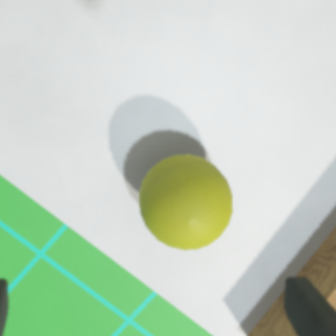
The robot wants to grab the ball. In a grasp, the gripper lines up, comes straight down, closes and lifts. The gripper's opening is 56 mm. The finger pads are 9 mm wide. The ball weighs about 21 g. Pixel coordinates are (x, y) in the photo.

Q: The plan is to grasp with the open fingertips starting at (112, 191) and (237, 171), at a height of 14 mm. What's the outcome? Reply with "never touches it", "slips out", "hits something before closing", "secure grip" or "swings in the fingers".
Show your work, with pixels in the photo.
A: Way in: clear.
The fingers overlap it by 26 mm from their tips.
Width at the pads: 39 mm
Once gripped, the pads press on it about 10° from head-on.
Weight: about 21 g
Center of mass: (185, 201), 7 mm horizontally from the middle of where it's gripped
The pads can hold that.
Answer: secure grip
